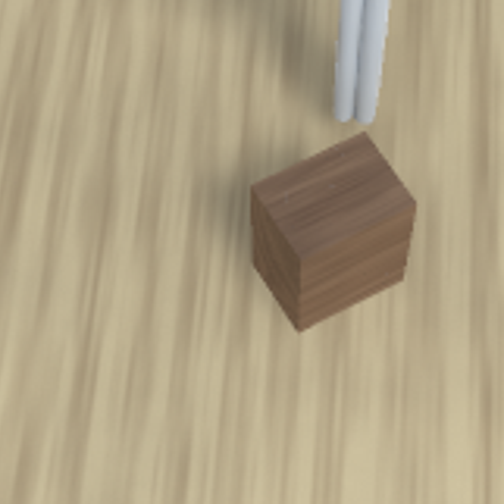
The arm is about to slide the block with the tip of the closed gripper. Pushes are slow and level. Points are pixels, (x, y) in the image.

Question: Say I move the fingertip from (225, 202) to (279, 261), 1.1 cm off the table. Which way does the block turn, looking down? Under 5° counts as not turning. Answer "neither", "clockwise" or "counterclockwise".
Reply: counterclockwise
